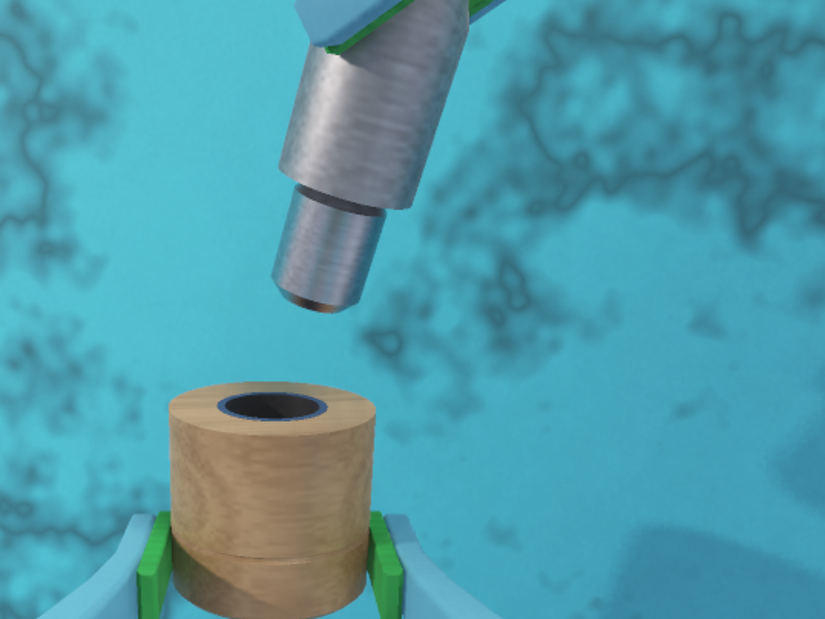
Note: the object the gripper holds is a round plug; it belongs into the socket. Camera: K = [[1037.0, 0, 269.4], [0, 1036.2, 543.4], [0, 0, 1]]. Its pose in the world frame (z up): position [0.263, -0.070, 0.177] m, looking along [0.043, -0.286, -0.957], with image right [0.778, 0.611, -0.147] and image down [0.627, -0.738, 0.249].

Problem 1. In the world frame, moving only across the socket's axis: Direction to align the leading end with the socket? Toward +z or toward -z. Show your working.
Move to the right ≈ -4.5 mm, along [0.79, 0.60, -0.13]
Move further from the camera ≈ -2.5 mm, along [-0.18, 0.04, -0.98]
z: -4.5 × -0.13 + -2.5 × -0.98 = 3.0 mm
=> +z
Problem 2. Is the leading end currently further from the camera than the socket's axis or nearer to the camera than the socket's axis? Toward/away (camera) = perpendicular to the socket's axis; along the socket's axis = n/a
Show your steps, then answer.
Leading end at (311, 300), socket at (272, 406)
Gap along the axis ≈ 12.6 mm
Pushed straight in, it lands at (308, 401)
Its miss has a component of 5.2 px further from the camera
Scale that way ≈ 2.08 px/mm
Offset = 5.2 / 2.08 = 2.5 mm
=> further
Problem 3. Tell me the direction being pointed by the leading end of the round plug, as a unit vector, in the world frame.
[0.34, -0.91, -0.23]
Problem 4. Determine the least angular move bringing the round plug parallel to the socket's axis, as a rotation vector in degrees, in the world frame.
[-4, -5, 15]
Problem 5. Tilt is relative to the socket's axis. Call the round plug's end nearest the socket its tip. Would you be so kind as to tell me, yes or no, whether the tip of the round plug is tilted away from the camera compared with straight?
Yes
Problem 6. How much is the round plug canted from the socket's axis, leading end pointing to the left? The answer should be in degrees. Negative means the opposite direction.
14
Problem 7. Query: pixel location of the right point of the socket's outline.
(319, 407)
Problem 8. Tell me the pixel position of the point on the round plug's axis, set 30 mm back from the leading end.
(388, 35)
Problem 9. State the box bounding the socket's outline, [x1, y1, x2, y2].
[224, 394, 319, 419]
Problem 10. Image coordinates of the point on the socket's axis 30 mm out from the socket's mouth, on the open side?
(276, 147)
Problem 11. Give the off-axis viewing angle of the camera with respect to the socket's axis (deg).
75°
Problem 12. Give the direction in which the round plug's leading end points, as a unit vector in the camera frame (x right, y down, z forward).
[-0.26, 0.83, 0.50]
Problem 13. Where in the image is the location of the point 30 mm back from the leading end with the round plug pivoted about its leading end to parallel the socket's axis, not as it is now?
(320, 24)
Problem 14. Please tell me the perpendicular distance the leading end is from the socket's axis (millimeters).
5.1 mm
